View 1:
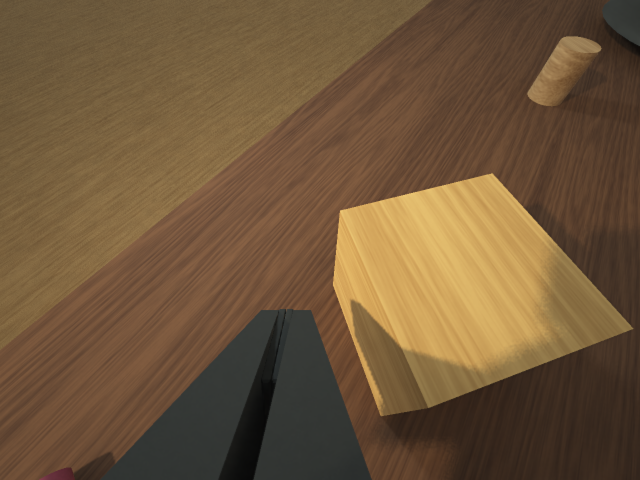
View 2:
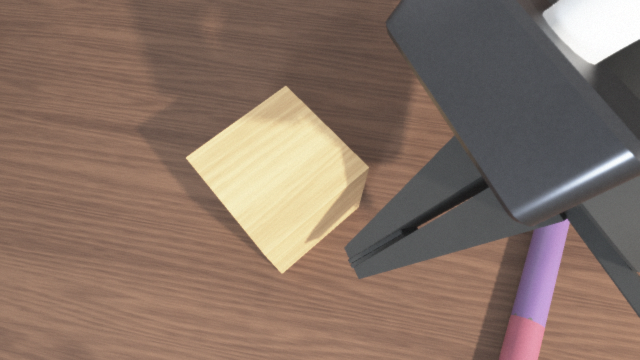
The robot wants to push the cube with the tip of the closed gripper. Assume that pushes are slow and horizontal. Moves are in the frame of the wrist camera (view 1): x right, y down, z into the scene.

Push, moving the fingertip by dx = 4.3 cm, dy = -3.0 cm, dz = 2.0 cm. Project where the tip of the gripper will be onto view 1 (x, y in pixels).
[404, 236]

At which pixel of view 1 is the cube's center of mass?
[434, 299]

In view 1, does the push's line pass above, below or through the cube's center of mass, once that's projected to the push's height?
Above it

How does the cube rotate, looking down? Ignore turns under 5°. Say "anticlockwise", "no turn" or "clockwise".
clockwise
